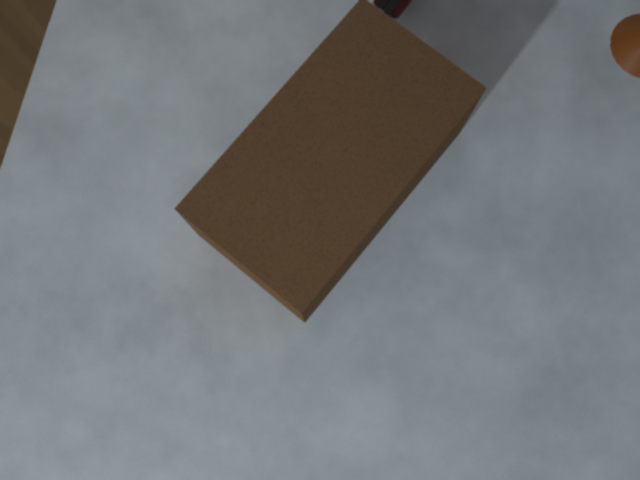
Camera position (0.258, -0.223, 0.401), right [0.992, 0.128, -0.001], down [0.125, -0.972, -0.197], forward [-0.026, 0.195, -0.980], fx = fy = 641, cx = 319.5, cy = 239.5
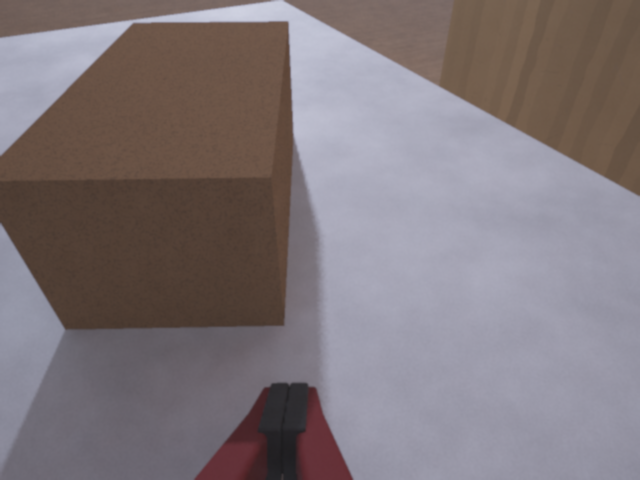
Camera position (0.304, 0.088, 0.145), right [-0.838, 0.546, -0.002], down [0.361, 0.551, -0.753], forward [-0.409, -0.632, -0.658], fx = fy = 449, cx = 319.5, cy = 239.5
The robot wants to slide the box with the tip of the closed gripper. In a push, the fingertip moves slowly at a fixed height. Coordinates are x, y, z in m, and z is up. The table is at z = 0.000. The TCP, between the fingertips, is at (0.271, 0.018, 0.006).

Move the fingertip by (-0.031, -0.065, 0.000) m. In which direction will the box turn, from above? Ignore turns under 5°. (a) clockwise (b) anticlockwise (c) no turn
b

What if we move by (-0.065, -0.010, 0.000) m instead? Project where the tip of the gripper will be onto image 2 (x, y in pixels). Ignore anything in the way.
(414, 302)
